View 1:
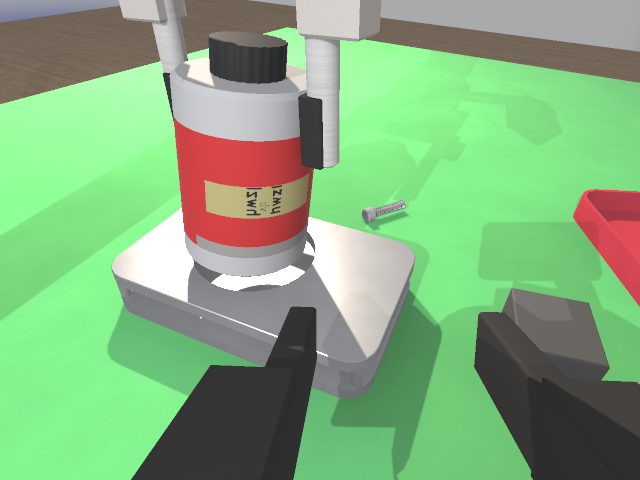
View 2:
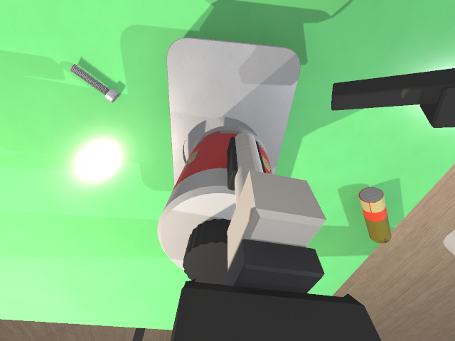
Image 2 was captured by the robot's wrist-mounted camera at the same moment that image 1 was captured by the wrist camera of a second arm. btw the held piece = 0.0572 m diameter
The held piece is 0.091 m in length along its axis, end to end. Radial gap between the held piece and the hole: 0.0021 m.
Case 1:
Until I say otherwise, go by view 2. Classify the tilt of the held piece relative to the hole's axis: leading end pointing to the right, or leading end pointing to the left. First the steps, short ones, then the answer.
Leading end at x=229, y=161
50 mm back along its center line: x=225, y=202
If it were straight, that would be at x=232, y=206
The difference has a component of 6.3 px to the left
At about 1.81 px/mm, that's 6.3 / 1.81 = 3.5 mm
Its back end leans asin(3.5 / 50) = 4° that way, so its leading end points to the right
=> Right
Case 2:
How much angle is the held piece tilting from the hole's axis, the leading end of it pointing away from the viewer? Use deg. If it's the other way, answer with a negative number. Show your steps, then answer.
If it were straight, the held piece would be seen about 30° from end-on
It's seen about 27° from end-on
Its back end leans 30 - 27 = 3° toward the viewer, so its leading end points away from the viewer
=> 3
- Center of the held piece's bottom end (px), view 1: x=247, y=242
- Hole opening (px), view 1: x=255, y=249
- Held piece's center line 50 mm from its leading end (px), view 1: x=247, y=144
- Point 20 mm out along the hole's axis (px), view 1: x=252, y=216
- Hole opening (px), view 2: x=222, y=155
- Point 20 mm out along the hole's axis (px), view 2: x=222, y=168
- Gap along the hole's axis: 7.9 mm
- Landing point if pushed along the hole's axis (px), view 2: x=228, y=156
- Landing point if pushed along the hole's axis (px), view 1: x=248, y=254
